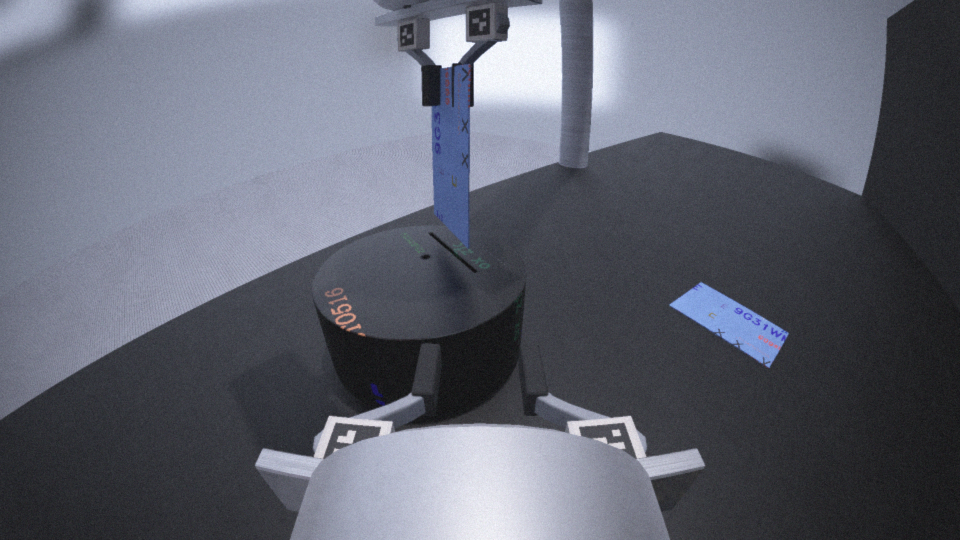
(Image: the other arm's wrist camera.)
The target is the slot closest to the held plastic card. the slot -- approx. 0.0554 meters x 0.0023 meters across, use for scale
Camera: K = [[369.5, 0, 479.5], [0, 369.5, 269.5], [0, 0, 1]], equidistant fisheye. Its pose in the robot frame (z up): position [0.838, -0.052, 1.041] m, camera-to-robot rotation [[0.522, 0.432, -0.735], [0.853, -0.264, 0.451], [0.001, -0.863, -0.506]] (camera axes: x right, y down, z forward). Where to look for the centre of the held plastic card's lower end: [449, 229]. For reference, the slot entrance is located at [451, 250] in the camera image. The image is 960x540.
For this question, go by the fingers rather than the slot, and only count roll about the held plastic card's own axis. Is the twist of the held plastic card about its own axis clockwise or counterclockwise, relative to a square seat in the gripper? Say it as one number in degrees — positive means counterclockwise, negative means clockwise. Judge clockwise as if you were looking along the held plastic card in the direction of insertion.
-23
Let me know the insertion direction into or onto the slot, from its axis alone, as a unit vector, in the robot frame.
[0.00, 0.00, -1.00]
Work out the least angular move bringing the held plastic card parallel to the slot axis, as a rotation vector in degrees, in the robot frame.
[1, 1, 0]
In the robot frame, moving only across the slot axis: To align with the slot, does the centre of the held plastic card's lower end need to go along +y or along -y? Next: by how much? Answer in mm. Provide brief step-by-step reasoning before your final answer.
Move right ≈ 0.1 mm, along [0.45, 0.90, 0.00]
Move to the far side ≈ -2.3 mm, along [-0.90, 0.45, 0.00]
y: 0.1 × 0.9 + -2.3 × 0.45 = -0.9 mm
So: -y, 0.9 mm
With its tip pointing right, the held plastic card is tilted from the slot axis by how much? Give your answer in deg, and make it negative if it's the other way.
-1
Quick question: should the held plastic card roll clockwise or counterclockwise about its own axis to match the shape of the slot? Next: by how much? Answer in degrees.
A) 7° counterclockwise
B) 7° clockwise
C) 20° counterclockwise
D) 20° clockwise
A
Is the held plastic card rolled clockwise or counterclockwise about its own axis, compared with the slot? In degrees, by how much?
clockwise, 7°
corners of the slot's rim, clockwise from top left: [428, 233], [431, 232], [478, 271], [474, 272]
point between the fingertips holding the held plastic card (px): [447, 106]
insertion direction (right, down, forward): [0.00, 0.86, 0.51]
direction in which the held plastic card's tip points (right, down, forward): [-0.01, 0.88, 0.48]
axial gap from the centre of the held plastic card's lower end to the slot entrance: 11.5 mm
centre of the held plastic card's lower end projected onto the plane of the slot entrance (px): [450, 248]
